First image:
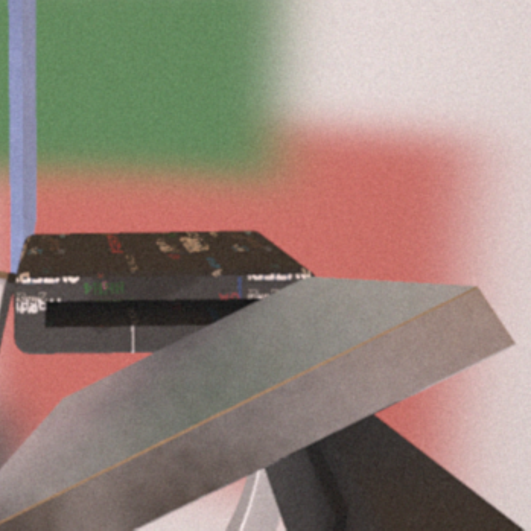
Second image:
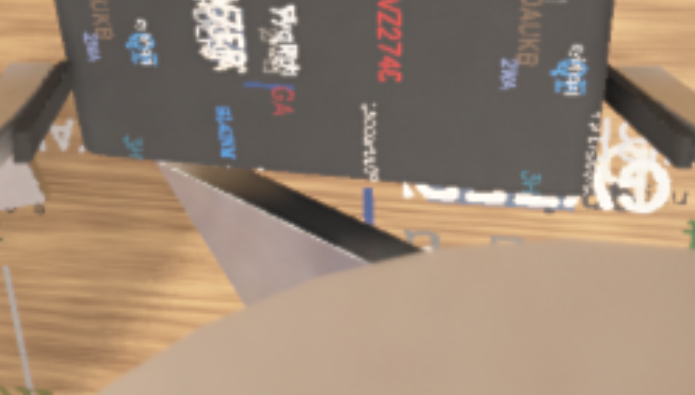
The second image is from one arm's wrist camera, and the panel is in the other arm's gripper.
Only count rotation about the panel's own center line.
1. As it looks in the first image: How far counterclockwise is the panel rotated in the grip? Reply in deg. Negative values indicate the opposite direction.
25
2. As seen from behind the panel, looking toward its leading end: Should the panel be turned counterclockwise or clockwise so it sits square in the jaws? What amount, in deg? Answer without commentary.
Clockwise, 25 degrees
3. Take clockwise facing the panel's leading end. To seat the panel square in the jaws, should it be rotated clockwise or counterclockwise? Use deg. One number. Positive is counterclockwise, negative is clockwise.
25
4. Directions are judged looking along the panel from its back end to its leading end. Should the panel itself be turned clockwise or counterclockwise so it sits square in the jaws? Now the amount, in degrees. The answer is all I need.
Clockwise, 25 degrees
